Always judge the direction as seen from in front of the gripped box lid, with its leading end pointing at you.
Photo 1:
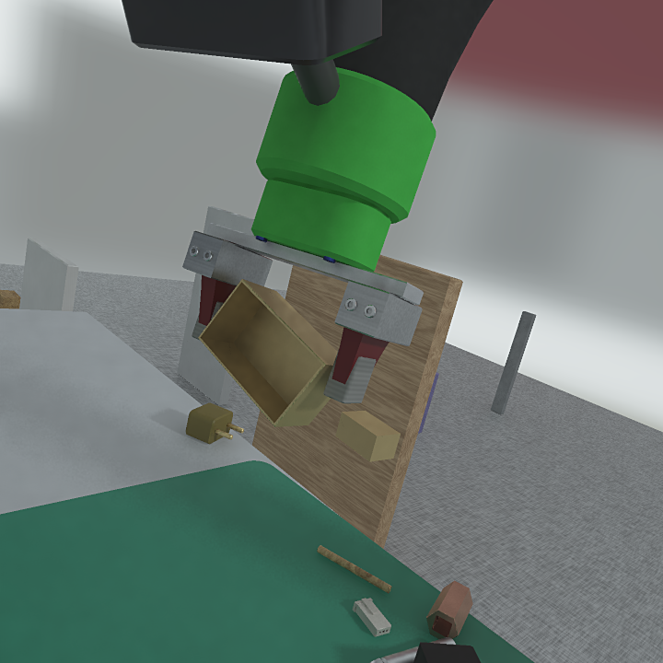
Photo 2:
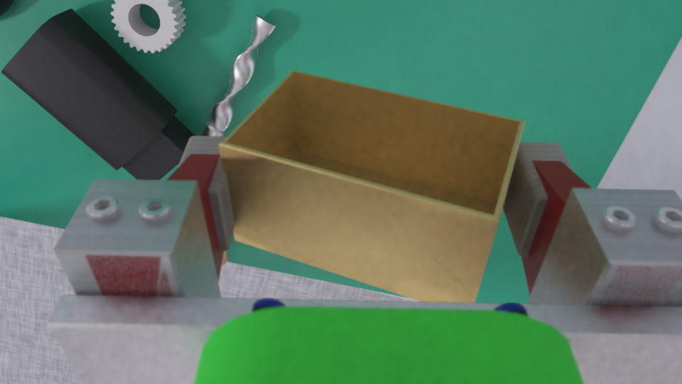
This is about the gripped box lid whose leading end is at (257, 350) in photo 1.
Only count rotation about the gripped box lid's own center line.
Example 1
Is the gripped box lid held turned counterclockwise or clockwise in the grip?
Clockwise
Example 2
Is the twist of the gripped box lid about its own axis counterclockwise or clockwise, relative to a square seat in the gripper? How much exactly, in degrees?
Clockwise, 21.5 degrees
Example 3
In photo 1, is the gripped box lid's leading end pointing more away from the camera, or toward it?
Toward
